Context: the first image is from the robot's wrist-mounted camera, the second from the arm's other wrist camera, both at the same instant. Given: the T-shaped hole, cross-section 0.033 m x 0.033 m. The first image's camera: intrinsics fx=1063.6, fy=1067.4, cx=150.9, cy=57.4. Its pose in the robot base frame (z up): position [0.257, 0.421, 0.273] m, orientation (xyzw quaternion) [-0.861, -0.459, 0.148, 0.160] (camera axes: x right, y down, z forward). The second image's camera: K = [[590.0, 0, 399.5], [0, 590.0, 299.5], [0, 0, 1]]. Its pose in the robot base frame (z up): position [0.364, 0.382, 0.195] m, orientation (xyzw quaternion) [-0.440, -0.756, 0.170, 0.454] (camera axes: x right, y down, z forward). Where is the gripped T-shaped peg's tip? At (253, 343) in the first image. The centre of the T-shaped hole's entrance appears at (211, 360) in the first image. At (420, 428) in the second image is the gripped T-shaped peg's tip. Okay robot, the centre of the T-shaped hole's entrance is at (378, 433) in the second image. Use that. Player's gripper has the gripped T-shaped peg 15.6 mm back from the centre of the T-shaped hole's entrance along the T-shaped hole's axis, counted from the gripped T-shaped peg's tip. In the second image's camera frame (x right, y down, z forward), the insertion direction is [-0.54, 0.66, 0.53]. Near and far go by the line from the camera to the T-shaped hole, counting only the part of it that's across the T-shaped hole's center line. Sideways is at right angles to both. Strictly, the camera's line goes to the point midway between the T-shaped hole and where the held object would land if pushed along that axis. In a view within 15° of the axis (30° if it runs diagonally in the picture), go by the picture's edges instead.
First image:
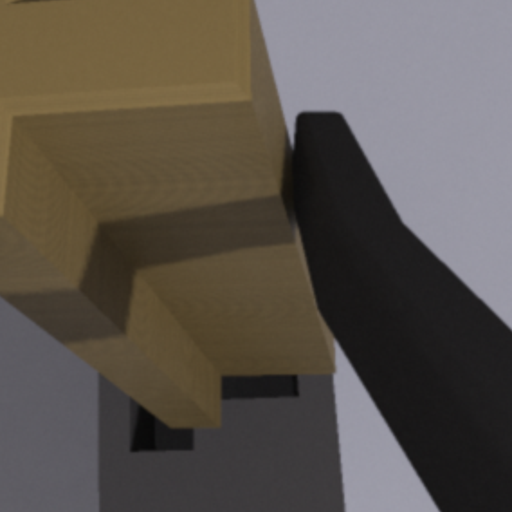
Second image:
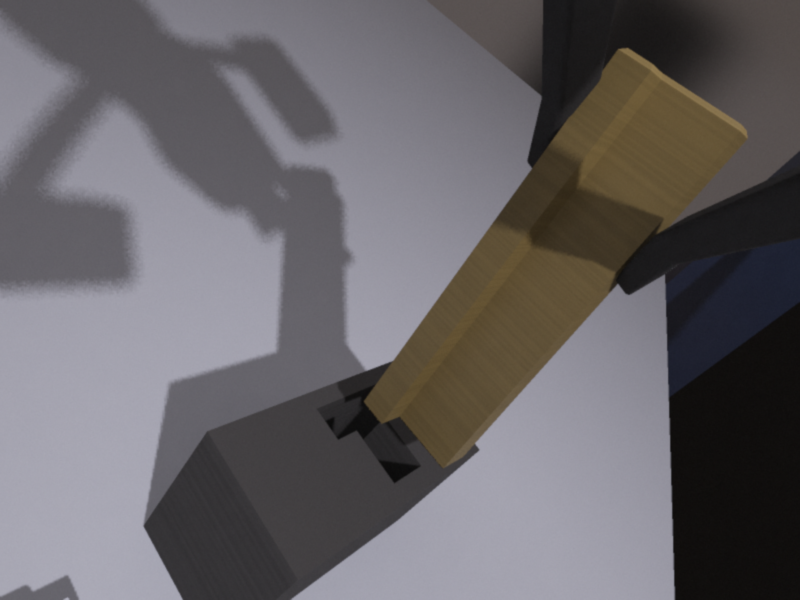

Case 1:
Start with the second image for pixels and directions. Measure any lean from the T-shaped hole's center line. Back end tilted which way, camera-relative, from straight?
Away from the camera.
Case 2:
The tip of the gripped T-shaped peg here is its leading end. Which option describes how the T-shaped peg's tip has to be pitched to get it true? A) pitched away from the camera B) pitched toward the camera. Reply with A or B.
A
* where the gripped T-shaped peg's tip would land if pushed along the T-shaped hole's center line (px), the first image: (254, 357)
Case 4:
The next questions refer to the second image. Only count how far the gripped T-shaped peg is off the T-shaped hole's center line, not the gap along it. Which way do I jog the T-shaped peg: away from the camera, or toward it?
away
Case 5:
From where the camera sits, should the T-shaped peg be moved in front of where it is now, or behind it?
behind
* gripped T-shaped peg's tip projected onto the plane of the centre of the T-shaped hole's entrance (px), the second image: (394, 453)
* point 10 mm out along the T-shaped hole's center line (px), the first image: (208, 351)
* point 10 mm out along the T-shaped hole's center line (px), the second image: (394, 417)
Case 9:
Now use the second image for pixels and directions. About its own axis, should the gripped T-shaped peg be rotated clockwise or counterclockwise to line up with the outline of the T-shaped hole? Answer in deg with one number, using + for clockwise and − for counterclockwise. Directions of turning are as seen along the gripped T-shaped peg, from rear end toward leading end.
-2
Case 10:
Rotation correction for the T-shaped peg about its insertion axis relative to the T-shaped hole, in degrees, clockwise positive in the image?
-2
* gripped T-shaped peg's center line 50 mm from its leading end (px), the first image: (208, 266)
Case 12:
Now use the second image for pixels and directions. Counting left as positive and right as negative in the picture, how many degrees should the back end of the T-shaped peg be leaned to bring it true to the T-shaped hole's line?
-5°
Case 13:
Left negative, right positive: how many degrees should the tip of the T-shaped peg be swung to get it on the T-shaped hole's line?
-5°
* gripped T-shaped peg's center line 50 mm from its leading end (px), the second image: (513, 313)
